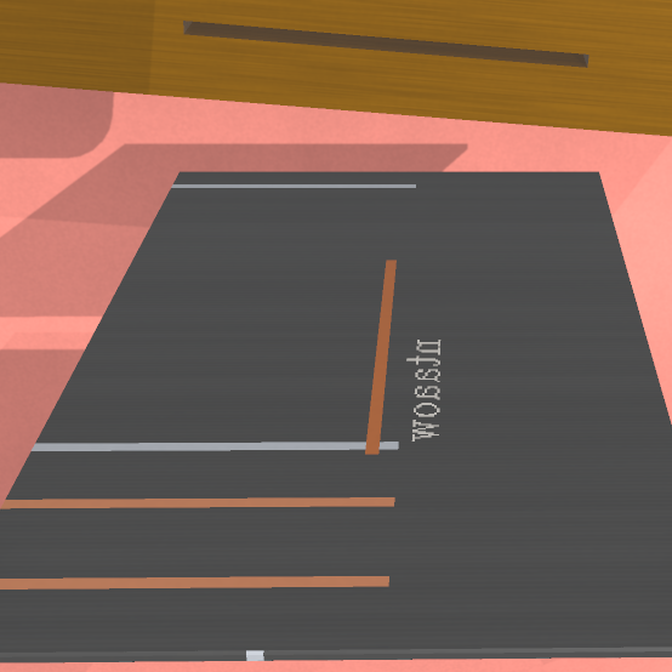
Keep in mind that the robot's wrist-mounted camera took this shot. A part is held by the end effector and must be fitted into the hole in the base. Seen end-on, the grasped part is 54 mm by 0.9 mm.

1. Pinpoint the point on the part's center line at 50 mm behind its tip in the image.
(366, 375)
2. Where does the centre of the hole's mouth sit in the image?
(387, 44)
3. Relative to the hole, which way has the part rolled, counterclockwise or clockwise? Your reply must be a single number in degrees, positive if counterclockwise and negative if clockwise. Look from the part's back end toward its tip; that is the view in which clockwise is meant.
4.8
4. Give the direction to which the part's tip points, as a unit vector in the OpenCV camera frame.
[-0.02, -0.42, 0.91]
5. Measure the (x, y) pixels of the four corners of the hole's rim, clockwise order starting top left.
(187, 21), (585, 54), (583, 67), (187, 34)
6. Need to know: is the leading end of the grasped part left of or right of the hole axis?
right
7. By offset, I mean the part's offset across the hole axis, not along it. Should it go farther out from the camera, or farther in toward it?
Farther in toward the camera, 12.7 mm.
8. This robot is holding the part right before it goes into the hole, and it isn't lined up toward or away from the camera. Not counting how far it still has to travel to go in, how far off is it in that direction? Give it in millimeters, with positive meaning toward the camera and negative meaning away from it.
-12.7 mm
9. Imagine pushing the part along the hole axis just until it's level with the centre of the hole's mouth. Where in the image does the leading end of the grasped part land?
(395, 134)
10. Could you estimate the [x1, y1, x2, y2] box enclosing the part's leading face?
[190, 171, 588, 177]
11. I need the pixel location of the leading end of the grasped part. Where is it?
(390, 174)
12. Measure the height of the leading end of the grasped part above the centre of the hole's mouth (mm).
15.0 mm
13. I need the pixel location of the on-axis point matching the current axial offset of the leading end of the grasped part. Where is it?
(382, 78)
